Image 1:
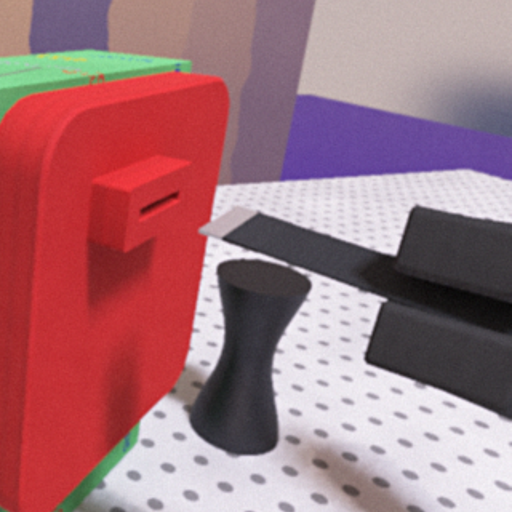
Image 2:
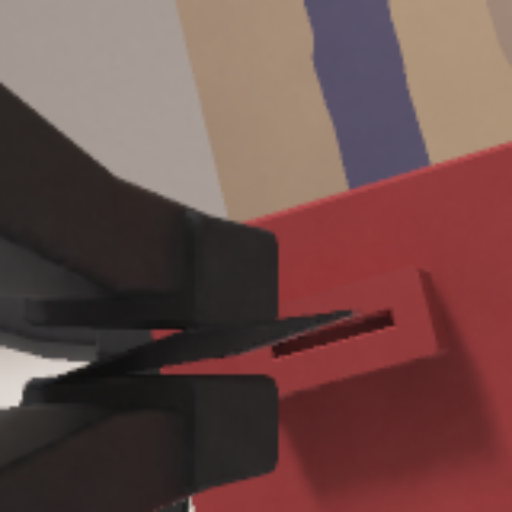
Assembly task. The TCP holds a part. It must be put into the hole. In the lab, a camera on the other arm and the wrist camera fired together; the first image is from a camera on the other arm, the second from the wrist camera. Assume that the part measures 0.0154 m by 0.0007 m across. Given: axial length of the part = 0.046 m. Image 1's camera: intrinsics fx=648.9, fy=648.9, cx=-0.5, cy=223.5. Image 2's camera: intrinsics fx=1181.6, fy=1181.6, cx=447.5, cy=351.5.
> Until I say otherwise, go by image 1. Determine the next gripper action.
Tilt the part's tail end 5 degrees toward the top of the picture, pivoting on its leading end. Turn it 3 degrees clockwise, as seen from its tail end. Then slide it straight in.

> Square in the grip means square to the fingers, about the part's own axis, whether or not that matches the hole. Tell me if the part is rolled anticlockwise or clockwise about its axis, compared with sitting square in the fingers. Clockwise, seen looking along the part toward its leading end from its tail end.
anticlockwise
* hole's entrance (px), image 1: (161, 204)
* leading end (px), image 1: (218, 218)
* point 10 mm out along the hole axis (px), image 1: (213, 217)
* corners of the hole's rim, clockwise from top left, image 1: (140, 209), (181, 190), (179, 200), (139, 220)
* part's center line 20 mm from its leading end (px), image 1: (338, 258)
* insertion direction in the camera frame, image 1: [-0.78, -0.25, 0.57]
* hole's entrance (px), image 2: (331, 334)
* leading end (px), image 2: (304, 331)
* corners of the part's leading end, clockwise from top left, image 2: (247, 348), (361, 308), (363, 313), (249, 353)
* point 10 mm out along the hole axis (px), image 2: (306, 332)
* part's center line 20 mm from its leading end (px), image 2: (236, 341)
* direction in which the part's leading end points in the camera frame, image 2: [0.24, -0.07, 0.97]
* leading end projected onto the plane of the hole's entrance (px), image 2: (331, 333)
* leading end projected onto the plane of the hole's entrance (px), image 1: (161, 203)
